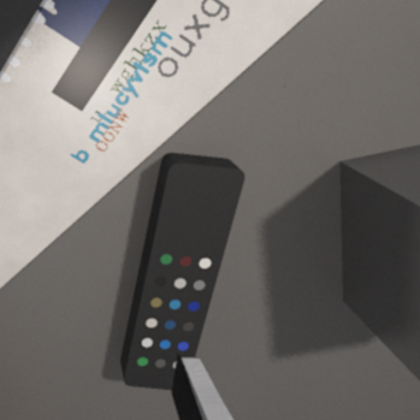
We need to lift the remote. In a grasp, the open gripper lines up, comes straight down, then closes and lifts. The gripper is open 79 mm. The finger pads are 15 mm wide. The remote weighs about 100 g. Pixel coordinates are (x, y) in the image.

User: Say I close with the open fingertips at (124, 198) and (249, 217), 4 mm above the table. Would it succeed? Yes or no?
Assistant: Yes
